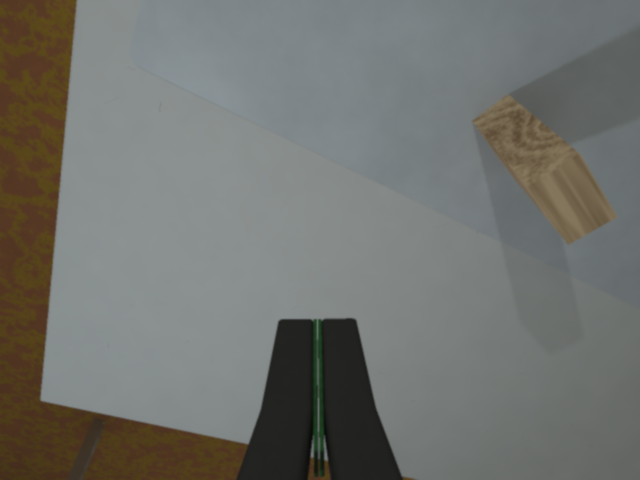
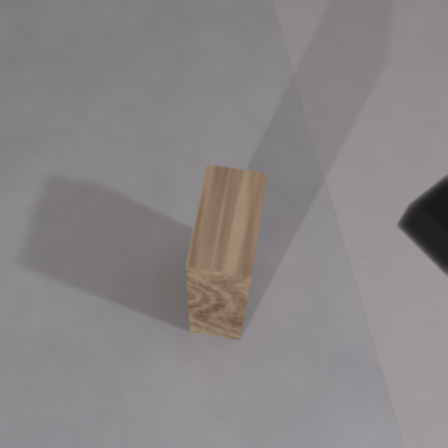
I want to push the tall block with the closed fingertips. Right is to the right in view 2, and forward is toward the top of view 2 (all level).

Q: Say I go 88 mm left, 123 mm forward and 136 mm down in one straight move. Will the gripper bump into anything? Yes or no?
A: No
